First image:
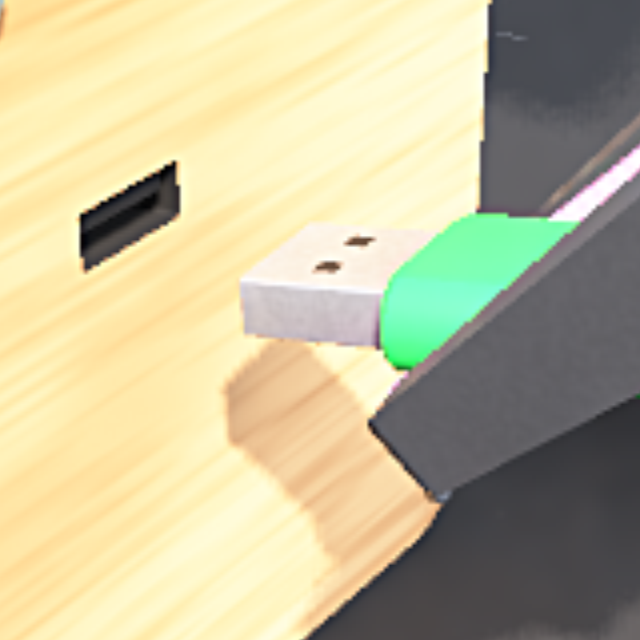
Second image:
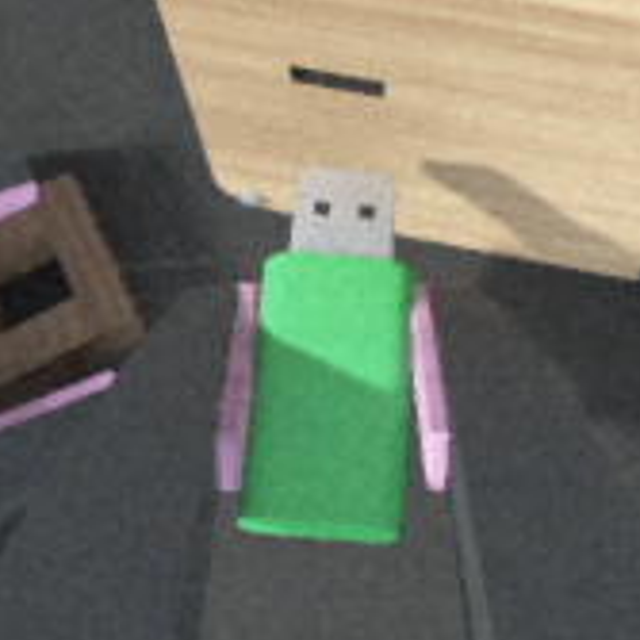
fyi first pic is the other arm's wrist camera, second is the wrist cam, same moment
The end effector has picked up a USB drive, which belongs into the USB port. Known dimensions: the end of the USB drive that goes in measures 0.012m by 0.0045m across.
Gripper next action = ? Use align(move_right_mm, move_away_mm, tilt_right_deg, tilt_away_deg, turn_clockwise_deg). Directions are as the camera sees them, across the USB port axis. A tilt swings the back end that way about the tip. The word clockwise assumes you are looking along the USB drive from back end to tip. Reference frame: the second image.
align(-3.9, -3.4, -7, 7, -2)

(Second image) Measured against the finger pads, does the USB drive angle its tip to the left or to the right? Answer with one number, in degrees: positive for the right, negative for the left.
+4.8
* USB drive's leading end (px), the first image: (276, 278)
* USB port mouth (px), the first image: (130, 215)
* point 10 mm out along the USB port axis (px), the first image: (240, 244)
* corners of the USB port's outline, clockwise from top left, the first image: (78, 214), (178, 158), (179, 216), (82, 275)
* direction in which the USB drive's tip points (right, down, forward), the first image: [-0.84, -0.16, 0.51]
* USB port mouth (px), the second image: (337, 81)
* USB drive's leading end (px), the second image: (347, 177)
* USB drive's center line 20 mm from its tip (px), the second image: (334, 332)
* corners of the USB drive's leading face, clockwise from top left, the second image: (299, 164), (397, 172), (395, 189), (299, 181)
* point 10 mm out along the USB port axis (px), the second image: (320, 154)
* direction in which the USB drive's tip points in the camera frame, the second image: [0.08, -0.83, 0.55]
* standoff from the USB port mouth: 11 mm
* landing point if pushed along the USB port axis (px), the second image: (365, 99)
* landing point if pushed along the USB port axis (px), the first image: (160, 246)
